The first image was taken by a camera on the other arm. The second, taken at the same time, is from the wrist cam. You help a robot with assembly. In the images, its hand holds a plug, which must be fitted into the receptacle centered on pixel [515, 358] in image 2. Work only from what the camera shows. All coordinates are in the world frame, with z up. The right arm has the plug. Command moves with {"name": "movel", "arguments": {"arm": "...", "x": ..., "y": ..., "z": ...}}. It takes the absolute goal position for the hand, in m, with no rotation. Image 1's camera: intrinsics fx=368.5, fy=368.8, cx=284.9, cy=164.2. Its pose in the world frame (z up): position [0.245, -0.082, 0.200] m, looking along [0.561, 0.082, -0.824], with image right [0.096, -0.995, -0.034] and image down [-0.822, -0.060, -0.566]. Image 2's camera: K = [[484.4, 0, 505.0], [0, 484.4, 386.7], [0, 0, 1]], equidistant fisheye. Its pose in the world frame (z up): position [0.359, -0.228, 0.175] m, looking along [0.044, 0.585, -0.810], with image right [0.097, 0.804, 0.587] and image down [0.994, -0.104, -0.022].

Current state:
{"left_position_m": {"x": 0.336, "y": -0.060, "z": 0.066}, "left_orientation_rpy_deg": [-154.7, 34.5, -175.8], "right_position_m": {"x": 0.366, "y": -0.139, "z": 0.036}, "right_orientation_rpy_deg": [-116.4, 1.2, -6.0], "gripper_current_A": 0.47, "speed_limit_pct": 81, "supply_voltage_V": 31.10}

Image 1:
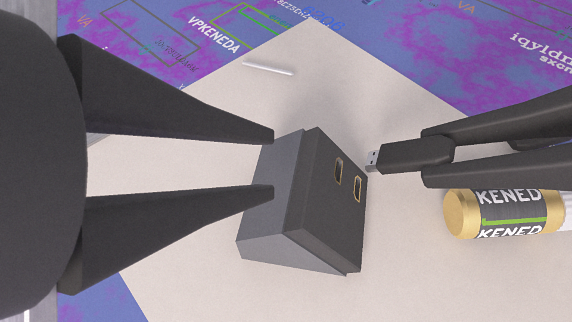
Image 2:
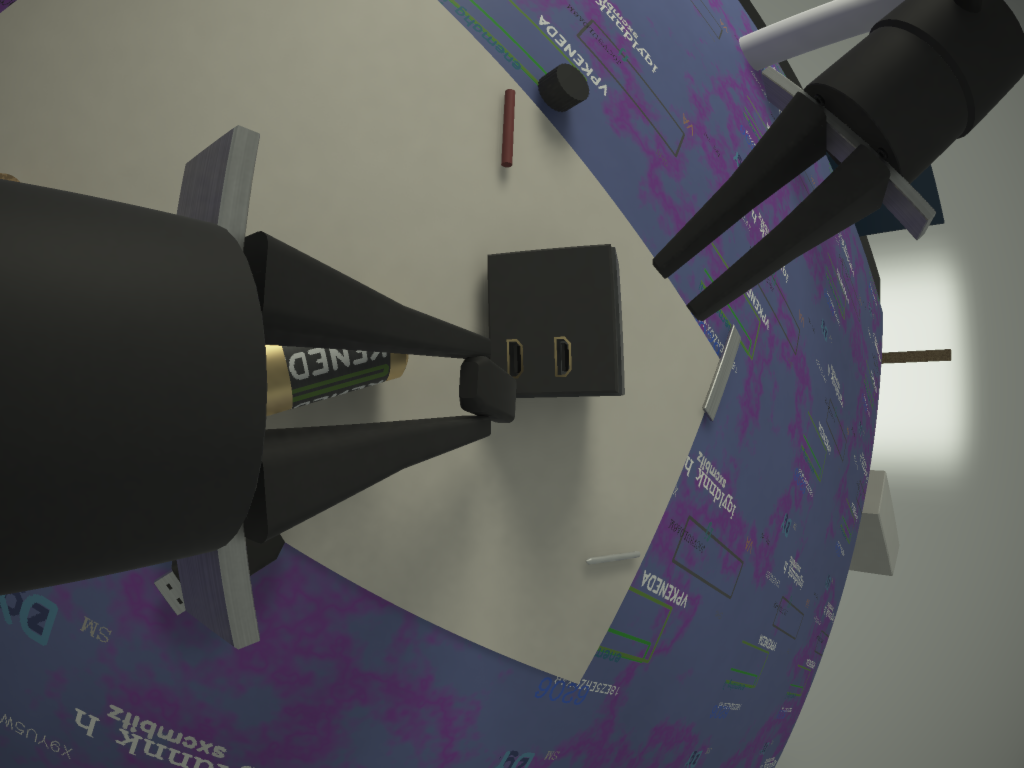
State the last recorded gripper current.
0.47 A

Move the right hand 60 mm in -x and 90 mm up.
{"name": "movel", "arguments": {"arm": "right", "x": 0.306, "y": -0.139, "z": 0.126}}

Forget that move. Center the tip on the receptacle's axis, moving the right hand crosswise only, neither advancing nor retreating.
{"name": "movel", "arguments": {"arm": "right", "x": 0.348, "y": -0.137, "z": 0.037}}
